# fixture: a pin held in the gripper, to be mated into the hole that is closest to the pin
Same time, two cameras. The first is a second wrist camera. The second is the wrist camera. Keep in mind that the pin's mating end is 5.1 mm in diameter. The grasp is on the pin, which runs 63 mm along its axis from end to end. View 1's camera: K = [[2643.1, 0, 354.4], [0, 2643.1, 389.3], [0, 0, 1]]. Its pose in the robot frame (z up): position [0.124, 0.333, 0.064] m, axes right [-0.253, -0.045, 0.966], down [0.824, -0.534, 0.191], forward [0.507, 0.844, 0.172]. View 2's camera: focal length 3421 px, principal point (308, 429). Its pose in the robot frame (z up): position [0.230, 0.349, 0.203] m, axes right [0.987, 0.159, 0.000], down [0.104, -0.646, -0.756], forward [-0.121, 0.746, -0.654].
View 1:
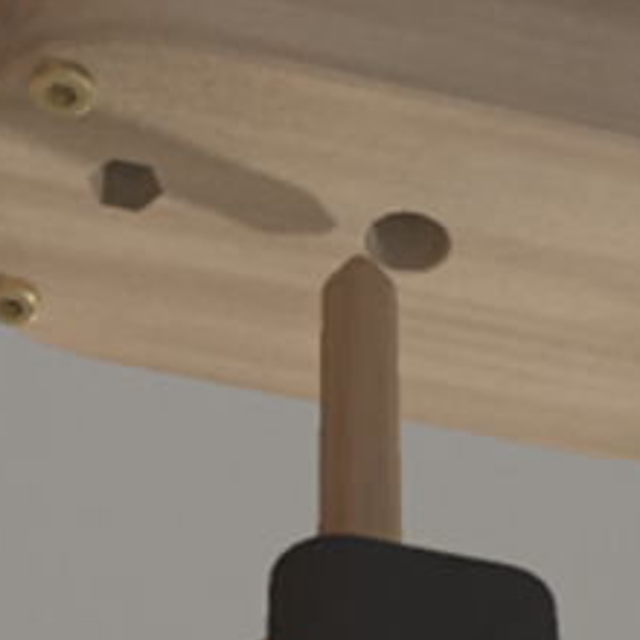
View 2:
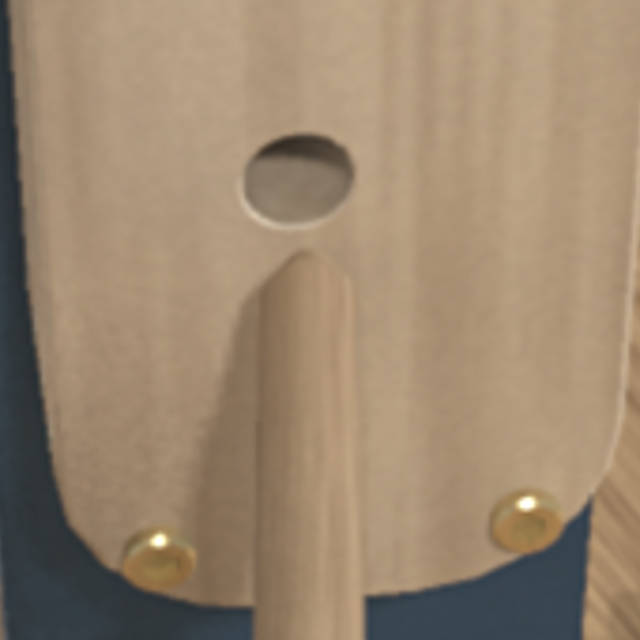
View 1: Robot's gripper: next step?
Tilt the pin's rear end 8.3 degrees to the far side, pivoting on its tip. Move the pin 3.1 mm right and 0.7 mm to the far side. Then guide it straight in.
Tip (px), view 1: (359, 266)
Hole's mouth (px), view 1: (405, 243)
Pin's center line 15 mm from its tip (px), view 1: (359, 414)
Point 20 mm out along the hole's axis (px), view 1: (398, 472)
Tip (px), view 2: (308, 264)
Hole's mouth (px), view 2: (298, 182)
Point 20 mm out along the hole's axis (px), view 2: (359, 431)
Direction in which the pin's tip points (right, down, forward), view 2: [0.00, -0.66, 0.75]
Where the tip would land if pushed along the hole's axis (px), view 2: (300, 230)
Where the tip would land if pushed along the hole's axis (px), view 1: (360, 235)
